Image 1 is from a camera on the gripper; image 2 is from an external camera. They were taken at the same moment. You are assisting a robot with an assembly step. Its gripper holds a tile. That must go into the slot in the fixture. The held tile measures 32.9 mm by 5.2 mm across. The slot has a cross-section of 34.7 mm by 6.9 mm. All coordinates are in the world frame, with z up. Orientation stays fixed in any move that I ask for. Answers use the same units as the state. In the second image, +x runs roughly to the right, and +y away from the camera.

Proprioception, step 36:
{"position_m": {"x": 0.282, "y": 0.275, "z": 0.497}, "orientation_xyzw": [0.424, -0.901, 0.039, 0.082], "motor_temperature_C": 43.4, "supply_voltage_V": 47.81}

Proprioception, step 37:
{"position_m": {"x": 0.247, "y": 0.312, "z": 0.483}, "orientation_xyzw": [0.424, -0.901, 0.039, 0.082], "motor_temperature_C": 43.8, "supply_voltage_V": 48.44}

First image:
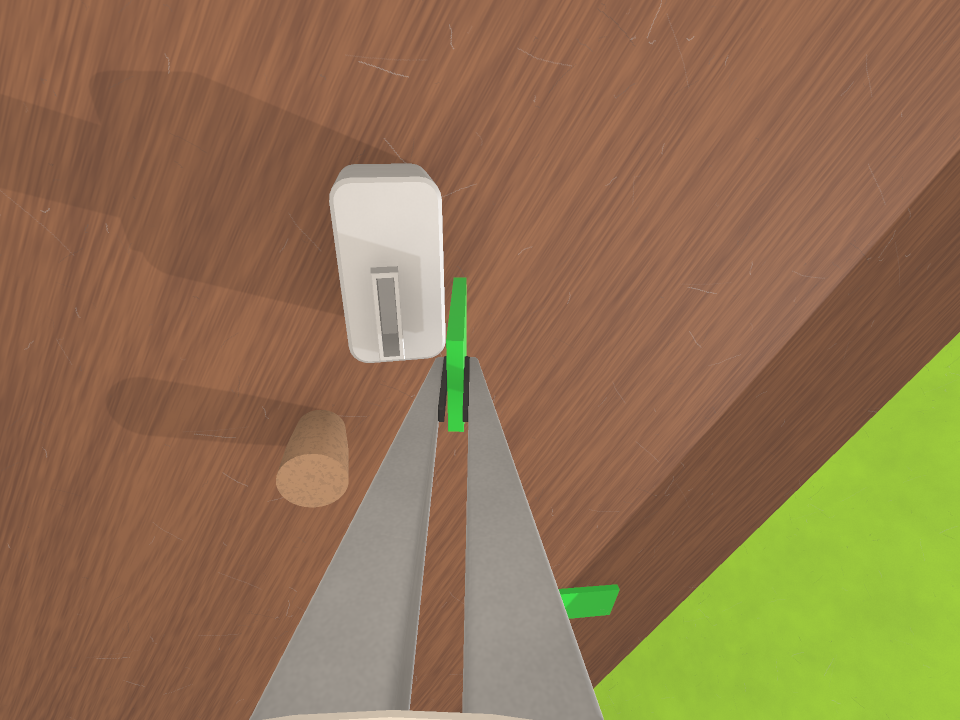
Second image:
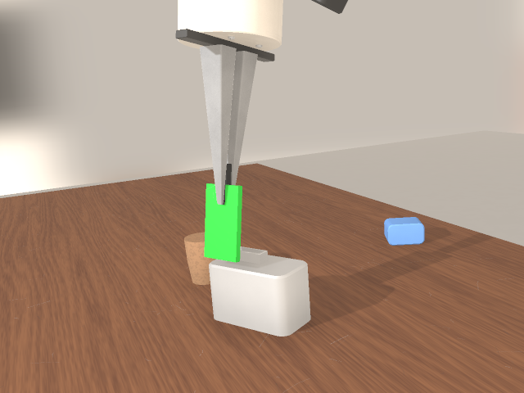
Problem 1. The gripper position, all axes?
{"x": 0.247, "y": 0.312, "z": 0.483}

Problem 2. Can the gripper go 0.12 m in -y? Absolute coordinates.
{"x": 0.247, "y": 0.192, "z": 0.483}
